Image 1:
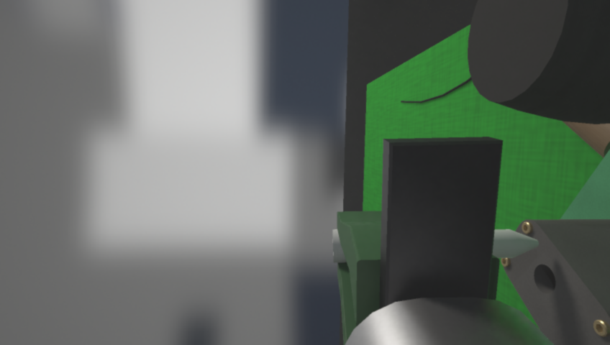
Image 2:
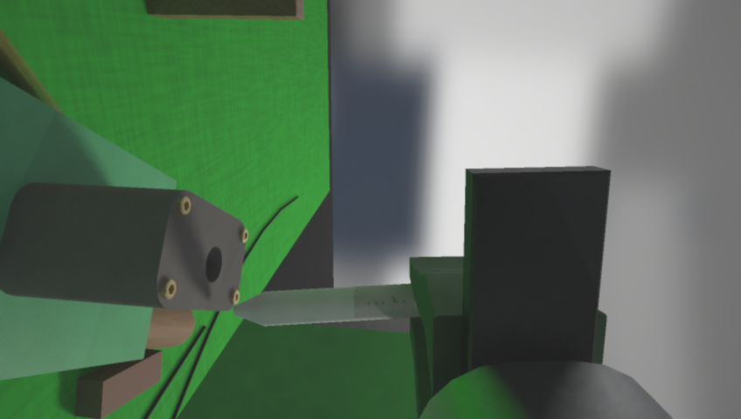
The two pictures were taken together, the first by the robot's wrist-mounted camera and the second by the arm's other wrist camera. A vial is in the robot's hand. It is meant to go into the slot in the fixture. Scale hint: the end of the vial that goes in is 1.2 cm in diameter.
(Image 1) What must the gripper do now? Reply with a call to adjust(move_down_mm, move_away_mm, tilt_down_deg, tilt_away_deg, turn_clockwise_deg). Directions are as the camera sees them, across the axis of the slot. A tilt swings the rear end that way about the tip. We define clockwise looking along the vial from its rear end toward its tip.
adjust(15.2, 7.5, 0, -10, 0)

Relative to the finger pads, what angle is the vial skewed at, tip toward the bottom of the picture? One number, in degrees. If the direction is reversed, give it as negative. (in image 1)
-1.1
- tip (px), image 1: [536, 243]
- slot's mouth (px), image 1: [544, 279]
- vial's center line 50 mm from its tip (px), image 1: [417, 244]
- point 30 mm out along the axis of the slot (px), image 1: [479, 280]
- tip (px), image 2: [233, 310]
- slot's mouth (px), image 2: [214, 264]
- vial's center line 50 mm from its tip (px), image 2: [373, 302]
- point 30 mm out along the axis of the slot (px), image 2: [297, 270]
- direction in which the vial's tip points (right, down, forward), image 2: [-1.00, 0.05, -0.04]
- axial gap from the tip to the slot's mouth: 6.6 mm
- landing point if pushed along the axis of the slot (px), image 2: [216, 308]
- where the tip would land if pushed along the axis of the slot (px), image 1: [550, 243]

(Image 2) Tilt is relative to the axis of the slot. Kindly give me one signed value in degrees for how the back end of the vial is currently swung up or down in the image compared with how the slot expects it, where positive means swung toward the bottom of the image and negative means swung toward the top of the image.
-7.5°

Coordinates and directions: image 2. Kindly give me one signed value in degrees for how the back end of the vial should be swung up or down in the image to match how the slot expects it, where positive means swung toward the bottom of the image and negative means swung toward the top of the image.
+7.5°
